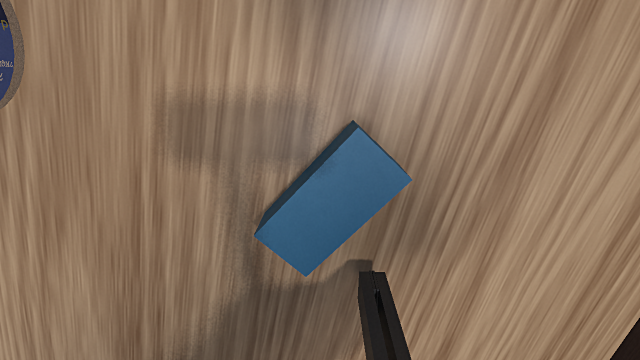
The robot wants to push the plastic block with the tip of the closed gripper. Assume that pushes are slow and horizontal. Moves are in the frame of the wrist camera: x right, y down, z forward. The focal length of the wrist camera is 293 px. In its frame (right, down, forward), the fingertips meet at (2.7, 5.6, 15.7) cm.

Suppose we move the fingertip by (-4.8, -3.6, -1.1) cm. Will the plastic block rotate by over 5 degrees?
Yes
